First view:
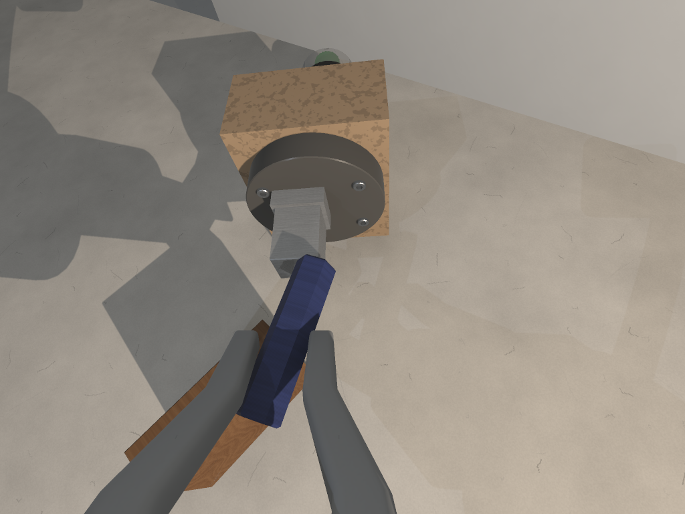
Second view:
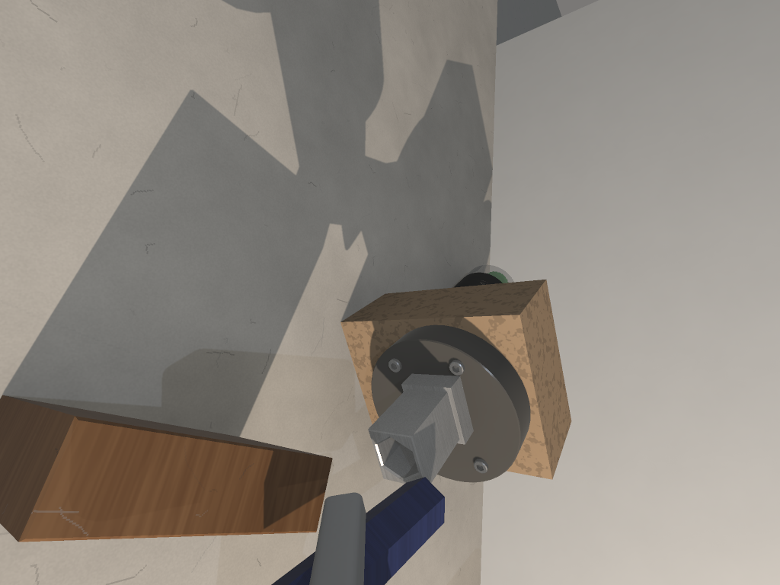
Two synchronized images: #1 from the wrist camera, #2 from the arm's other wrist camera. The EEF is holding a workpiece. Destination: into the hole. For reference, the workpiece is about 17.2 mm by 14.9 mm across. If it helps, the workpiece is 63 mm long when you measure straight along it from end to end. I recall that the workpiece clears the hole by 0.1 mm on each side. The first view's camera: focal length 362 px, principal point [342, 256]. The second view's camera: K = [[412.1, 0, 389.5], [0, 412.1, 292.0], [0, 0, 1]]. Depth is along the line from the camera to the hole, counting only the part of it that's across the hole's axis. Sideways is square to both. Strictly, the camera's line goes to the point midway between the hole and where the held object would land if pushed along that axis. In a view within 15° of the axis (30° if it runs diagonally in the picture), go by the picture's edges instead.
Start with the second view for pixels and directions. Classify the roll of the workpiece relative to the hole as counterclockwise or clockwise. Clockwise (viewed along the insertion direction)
clockwise
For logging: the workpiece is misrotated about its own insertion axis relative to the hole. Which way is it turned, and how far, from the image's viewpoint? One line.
clockwise 6 degrees
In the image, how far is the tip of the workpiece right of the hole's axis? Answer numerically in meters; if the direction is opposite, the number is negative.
0.016
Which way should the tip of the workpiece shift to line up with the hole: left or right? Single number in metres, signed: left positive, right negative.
0.016
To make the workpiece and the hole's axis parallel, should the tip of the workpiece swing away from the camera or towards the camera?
towards
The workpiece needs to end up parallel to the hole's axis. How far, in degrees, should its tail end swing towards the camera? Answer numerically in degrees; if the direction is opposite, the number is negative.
-14
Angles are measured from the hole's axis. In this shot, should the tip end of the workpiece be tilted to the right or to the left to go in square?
It should be tilted to the left.
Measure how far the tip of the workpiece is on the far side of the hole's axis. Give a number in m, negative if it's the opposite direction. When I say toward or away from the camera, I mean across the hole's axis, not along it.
0.001
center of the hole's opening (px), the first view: [298, 268]
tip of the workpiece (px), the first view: [317, 263]
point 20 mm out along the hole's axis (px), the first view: [295, 309]
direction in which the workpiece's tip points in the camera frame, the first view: [0.30, -0.85, 0.44]
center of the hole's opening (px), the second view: [396, 459]
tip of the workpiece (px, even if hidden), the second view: [426, 500]
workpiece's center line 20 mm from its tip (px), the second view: [391, 531]
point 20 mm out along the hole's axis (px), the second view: [363, 500]
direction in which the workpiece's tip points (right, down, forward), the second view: [0.58, -0.04, 0.81]
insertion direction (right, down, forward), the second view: [0.53, -0.34, 0.77]
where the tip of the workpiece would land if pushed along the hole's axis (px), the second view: [432, 491]
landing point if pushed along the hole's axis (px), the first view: [317, 254]
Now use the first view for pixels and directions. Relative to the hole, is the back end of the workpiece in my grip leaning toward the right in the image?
No
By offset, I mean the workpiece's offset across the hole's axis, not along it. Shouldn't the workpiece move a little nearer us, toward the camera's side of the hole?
No
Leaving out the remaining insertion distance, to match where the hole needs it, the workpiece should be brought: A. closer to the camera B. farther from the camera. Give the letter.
B
